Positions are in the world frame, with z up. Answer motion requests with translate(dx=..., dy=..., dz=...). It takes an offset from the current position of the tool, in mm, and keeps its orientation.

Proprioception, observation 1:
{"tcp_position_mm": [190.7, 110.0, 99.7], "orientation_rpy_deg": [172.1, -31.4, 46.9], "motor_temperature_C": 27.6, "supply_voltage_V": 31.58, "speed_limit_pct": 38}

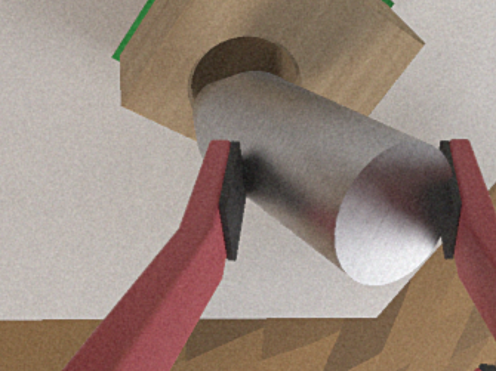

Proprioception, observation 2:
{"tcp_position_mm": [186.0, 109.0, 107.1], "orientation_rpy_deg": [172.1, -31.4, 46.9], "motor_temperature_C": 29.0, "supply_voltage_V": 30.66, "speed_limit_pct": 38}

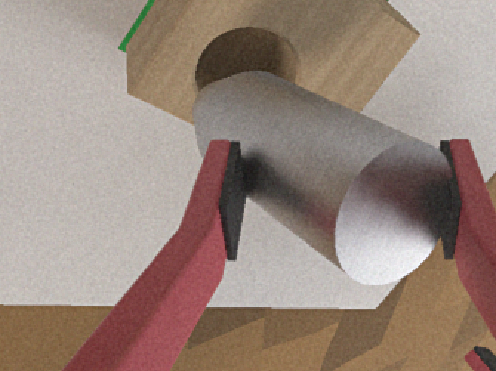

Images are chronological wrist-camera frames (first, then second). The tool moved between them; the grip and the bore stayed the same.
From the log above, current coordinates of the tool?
[186.0, 109.0, 107.1]
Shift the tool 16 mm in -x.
translate(dx=-16.0, dy=0.0, dz=0.0)
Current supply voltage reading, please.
30.66 V
